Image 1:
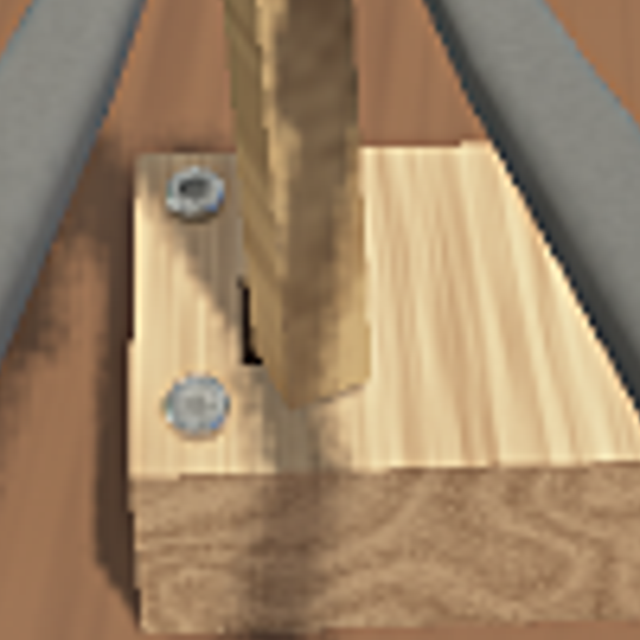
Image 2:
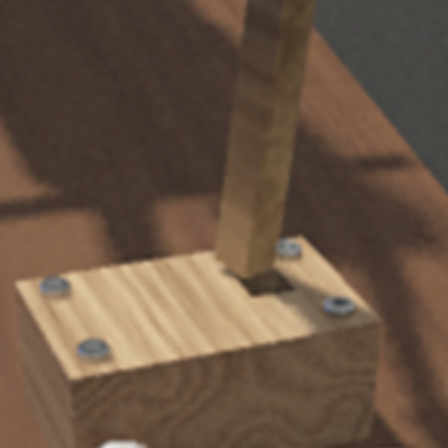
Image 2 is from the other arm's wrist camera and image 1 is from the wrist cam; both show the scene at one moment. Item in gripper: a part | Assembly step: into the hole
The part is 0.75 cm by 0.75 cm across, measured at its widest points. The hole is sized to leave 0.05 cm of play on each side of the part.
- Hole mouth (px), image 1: (289, 320)
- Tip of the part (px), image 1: (311, 362)
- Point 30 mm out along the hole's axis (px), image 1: (288, 77)
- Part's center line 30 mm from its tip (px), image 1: (292, 80)
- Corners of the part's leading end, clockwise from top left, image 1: (252, 345), (333, 315), (372, 378), (289, 411)
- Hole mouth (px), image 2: (264, 283)
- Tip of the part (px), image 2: (244, 262)
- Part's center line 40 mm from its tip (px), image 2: (274, 46)
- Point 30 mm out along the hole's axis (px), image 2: (271, 117)
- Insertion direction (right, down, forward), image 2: [-0.05, 0.81, 0.58]
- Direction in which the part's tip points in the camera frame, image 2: [-0.14, 0.75, 0.65]
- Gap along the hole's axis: 1.6 mm
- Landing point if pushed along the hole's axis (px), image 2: (244, 270)
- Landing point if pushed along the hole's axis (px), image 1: (311, 374)
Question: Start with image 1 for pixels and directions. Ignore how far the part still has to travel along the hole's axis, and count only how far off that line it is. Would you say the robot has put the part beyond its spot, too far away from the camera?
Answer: No
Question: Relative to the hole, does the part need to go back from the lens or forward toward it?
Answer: Back from the lens, 5.2 mm.
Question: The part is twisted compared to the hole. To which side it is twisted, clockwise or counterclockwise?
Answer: Counterclockwise
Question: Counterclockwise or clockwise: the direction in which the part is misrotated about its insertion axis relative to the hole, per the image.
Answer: counterclockwise
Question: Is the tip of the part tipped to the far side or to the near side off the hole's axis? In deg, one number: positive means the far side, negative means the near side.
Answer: -7
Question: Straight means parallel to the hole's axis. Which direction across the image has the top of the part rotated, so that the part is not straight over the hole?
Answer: Left
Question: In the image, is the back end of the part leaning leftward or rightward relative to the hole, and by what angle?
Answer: Leftward, 3°
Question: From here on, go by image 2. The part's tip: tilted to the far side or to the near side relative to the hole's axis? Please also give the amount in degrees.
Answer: Far side, 5 deg
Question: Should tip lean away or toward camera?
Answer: toward
